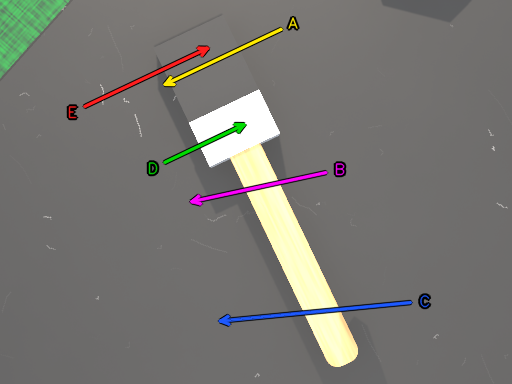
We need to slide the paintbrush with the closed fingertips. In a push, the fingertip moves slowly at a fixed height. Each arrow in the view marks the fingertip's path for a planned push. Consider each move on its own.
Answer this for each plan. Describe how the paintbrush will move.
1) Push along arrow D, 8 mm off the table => It slides, and turns clockwise by about 15° (seen from above).
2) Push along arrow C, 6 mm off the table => It slides, and turns clockwise by about 30° (seen from above).
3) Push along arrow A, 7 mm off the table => It slides, and turns counterclockwise by about 25° (seen from above).
